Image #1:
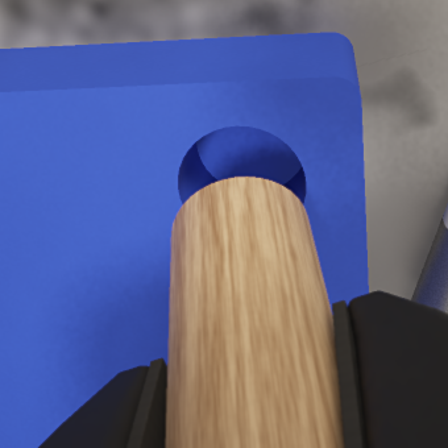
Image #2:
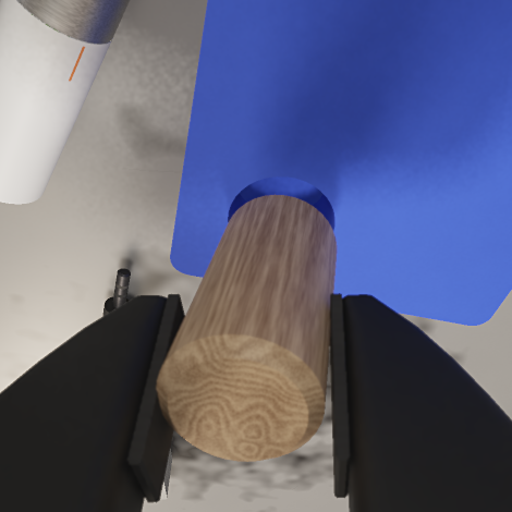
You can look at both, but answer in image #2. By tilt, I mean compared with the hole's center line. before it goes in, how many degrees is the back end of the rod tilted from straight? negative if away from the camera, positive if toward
+12°
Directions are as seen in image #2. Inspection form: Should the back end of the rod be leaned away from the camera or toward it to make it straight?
The back end should be leaned 12° away from the camera.
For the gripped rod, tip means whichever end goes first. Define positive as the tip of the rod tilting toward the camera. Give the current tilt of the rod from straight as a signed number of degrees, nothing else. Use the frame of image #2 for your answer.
-12
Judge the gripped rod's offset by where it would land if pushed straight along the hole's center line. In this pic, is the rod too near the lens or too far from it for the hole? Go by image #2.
Too near
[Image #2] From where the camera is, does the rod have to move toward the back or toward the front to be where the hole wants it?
back
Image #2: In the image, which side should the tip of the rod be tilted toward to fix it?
Left
